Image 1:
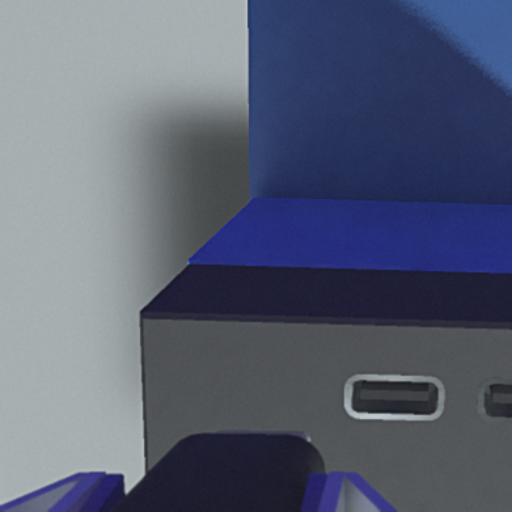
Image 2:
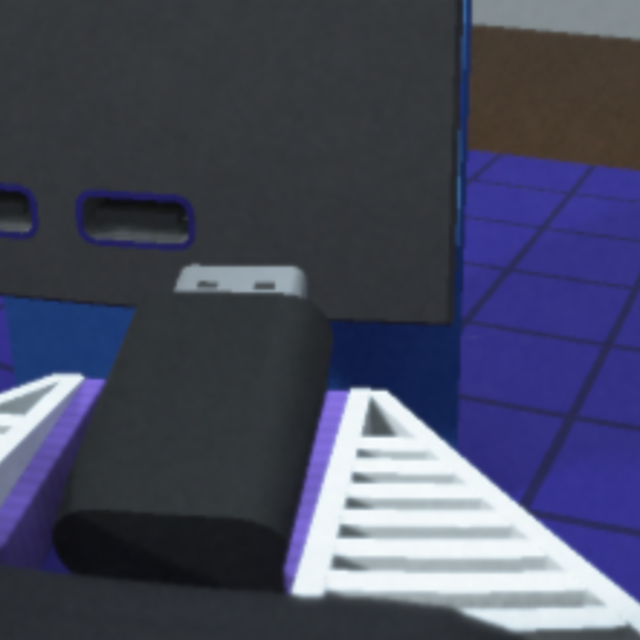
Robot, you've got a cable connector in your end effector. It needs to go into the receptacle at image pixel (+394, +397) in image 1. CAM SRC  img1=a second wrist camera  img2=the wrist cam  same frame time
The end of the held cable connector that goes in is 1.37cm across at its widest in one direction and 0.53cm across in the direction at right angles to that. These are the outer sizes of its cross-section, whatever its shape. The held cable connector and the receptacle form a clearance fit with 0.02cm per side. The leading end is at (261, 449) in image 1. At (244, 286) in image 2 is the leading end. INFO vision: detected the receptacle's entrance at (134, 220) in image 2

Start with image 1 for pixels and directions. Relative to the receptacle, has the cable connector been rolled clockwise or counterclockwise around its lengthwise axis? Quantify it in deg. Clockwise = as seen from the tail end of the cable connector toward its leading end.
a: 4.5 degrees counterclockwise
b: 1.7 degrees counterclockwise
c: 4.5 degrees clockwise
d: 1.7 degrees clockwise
b
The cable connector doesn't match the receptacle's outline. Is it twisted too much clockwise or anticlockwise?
anticlockwise
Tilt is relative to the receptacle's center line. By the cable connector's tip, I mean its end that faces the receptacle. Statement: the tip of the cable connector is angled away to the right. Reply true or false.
true
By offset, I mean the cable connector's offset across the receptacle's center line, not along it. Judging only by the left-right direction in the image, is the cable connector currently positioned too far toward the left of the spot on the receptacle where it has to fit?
Yes
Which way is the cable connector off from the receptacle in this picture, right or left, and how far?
Left, 17.5 mm
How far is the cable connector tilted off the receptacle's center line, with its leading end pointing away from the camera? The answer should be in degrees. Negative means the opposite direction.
8.2
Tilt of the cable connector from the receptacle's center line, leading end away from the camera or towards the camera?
away
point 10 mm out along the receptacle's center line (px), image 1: (392, 426)
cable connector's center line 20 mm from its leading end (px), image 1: (221, 509)
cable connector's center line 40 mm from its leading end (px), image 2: (173, 557)
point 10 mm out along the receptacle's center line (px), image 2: (110, 249)
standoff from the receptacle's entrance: 17.9 mm
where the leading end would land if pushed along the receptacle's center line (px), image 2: (272, 228)
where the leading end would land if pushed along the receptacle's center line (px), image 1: (282, 394)
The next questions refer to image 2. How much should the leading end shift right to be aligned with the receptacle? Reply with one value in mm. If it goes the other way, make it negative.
-17.8
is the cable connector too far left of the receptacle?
no
